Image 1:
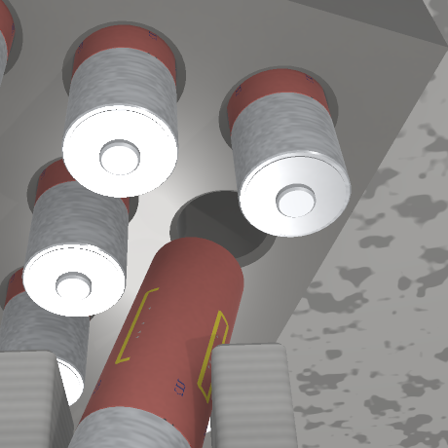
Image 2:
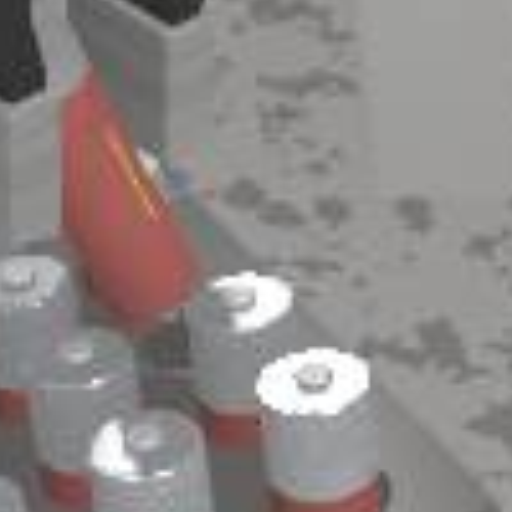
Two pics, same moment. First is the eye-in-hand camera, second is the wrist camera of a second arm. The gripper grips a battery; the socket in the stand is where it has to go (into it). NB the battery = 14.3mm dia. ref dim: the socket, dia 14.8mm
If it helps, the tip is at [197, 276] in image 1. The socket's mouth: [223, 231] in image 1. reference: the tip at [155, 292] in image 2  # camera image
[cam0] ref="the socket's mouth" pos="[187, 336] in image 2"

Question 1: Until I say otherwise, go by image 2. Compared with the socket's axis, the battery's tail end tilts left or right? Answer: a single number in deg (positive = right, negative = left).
-17
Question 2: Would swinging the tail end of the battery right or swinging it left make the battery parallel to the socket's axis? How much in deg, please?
17° right
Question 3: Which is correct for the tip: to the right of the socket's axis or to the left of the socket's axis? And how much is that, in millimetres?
3.6 mm left
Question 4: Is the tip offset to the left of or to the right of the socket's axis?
left
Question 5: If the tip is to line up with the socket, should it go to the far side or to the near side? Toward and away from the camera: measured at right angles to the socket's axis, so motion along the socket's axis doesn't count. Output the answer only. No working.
far side
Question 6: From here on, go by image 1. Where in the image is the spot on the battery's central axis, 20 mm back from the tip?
[166, 362]
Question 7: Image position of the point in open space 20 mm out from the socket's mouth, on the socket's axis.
[232, 327]
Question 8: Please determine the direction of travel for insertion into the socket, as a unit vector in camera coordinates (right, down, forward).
[-0.01, -0.60, 0.80]
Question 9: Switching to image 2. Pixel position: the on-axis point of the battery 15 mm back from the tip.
[110, 210]
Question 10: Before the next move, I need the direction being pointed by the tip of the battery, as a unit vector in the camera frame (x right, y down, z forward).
[0.35, 0.81, 0.46]
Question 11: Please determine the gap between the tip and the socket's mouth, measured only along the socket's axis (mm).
9.9
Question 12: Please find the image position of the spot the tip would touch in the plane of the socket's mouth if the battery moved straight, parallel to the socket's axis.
[164, 351]
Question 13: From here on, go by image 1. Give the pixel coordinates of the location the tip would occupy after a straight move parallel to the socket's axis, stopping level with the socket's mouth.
[194, 232]
